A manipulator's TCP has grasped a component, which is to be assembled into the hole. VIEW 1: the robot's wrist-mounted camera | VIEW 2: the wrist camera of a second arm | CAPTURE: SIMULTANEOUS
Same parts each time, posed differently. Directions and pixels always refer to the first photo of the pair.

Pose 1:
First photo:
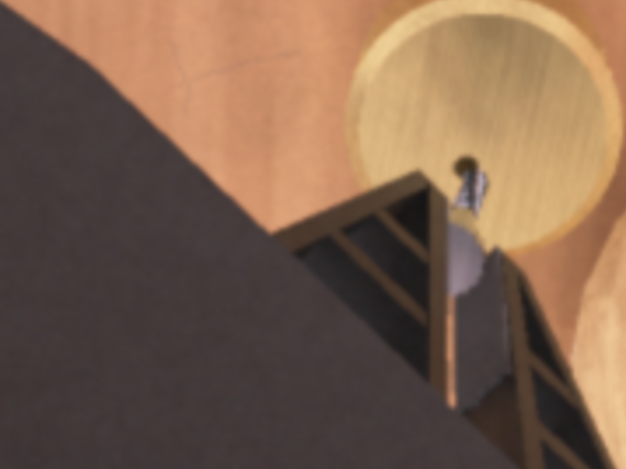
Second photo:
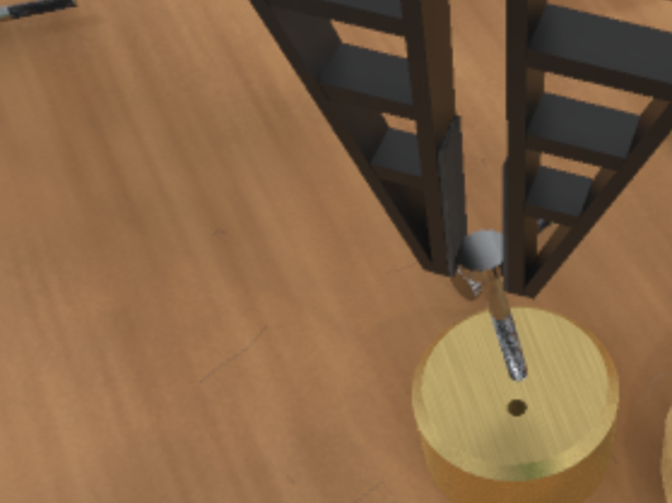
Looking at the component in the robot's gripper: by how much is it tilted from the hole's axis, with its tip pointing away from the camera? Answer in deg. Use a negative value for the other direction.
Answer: 7
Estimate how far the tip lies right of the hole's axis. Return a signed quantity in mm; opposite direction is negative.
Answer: 1.2
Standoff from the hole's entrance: 7.0 mm

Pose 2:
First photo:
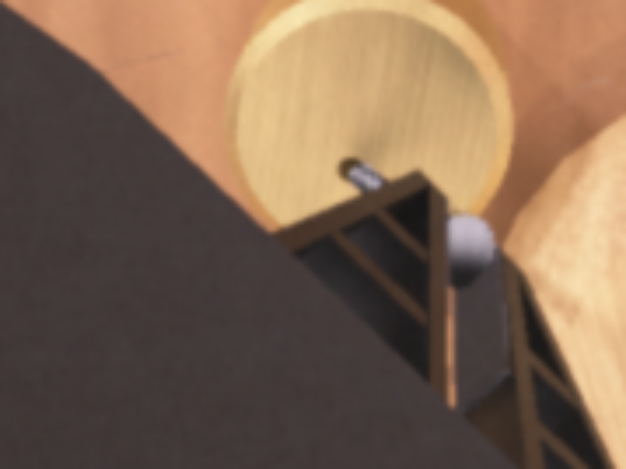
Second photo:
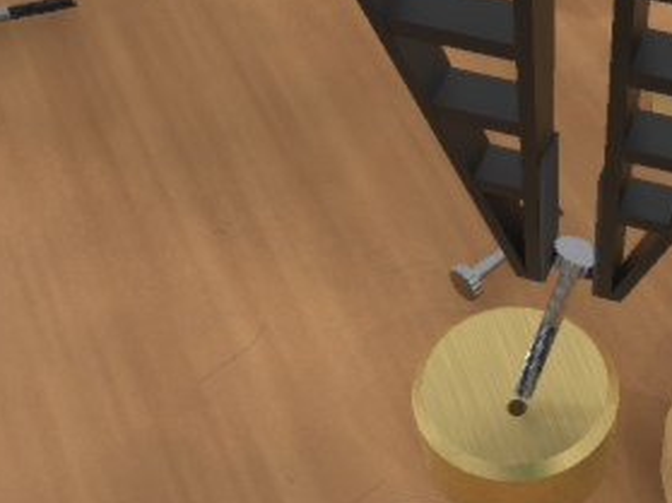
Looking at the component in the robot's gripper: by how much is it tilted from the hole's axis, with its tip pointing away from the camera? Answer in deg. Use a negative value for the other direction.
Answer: 11
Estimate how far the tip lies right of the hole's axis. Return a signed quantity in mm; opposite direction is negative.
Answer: 1.2
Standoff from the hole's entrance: 2.4 mm

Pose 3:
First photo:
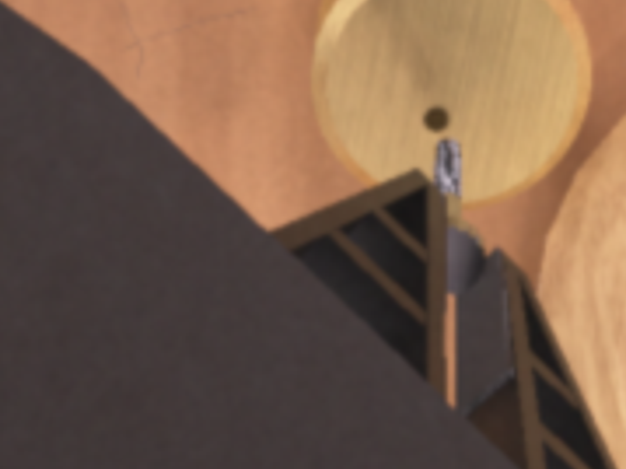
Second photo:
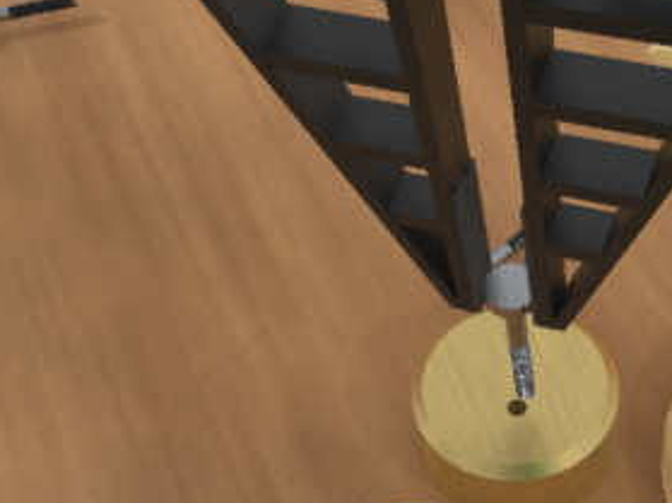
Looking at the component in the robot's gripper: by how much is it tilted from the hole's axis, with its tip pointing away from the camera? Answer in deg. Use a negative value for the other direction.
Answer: 0
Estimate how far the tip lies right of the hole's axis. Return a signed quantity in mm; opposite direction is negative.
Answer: 0.8
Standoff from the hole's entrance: 5.7 mm
